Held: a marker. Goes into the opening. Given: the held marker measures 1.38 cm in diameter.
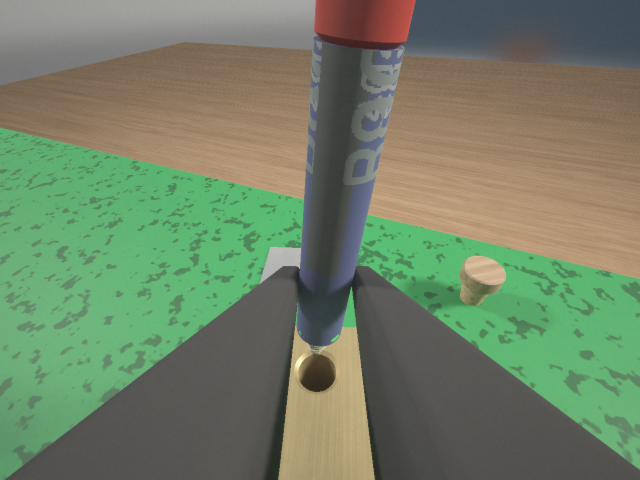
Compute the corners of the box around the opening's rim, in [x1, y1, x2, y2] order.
[297, 352, 336, 390]
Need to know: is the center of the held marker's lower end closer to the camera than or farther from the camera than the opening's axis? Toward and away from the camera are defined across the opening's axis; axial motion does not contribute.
Closer
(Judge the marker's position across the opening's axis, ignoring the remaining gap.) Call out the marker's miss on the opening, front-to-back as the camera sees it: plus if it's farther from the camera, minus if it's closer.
-1.9 mm
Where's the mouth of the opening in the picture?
[317, 370]
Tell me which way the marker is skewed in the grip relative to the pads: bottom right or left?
Left
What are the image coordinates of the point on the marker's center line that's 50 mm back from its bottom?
[330, 243]
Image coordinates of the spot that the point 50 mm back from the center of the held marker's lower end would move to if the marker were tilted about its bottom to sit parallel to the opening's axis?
[308, 246]
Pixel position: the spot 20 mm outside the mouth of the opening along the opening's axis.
[315, 342]
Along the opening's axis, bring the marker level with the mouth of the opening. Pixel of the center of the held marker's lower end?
[316, 375]
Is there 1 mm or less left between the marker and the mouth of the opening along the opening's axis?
No
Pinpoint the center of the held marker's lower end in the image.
[315, 354]
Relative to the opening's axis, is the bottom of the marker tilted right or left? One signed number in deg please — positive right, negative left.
-6
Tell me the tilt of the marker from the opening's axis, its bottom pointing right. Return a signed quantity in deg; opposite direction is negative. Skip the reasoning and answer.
-6
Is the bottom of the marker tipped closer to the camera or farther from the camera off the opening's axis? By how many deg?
Closer, 1°
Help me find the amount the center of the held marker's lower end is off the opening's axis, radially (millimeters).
1.9 mm
